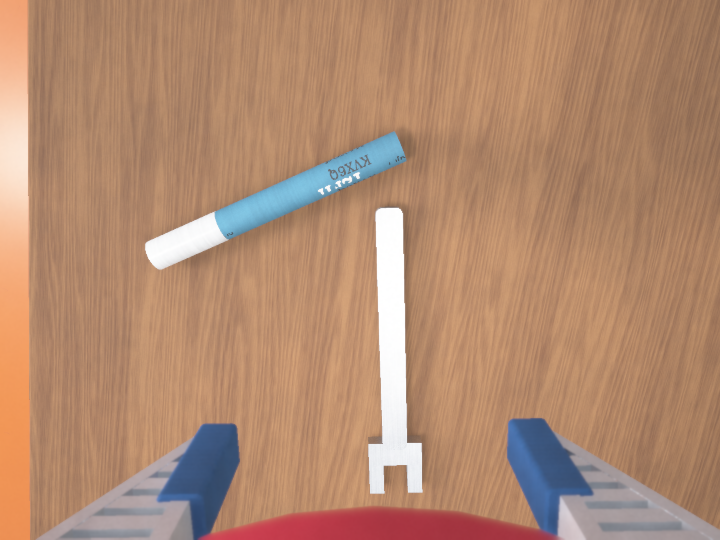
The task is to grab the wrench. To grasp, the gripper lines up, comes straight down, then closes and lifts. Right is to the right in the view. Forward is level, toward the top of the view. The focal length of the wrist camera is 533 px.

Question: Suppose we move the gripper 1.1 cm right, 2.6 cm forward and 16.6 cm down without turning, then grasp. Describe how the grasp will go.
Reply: It's held firmly, and lifts cleanly.
